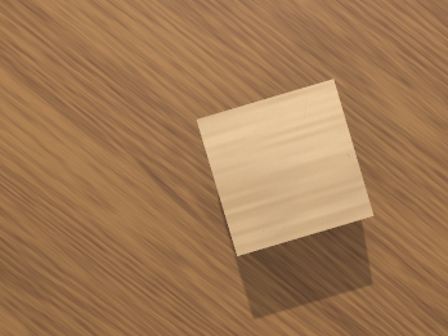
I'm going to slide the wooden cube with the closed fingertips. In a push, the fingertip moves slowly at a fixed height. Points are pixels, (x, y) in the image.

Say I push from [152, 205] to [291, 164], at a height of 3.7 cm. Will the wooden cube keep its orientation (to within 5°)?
Yes
